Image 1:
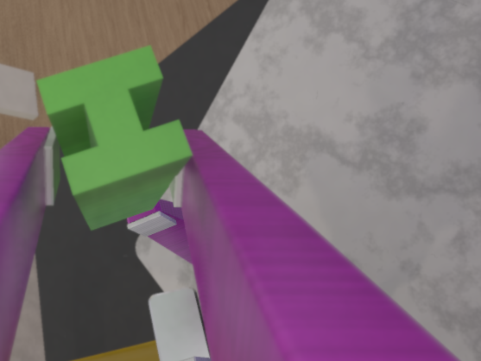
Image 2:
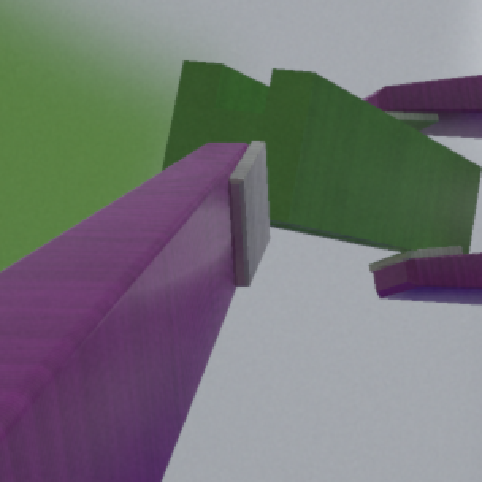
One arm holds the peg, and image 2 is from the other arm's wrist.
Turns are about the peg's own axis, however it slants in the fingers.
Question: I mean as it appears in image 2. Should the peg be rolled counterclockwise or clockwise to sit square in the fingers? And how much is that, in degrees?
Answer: counterclockwise, 20 deg

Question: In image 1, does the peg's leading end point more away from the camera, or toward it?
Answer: away

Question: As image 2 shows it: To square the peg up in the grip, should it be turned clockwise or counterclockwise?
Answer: counterclockwise

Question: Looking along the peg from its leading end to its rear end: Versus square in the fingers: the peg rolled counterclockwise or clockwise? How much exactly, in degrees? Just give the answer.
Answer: clockwise, 20 deg
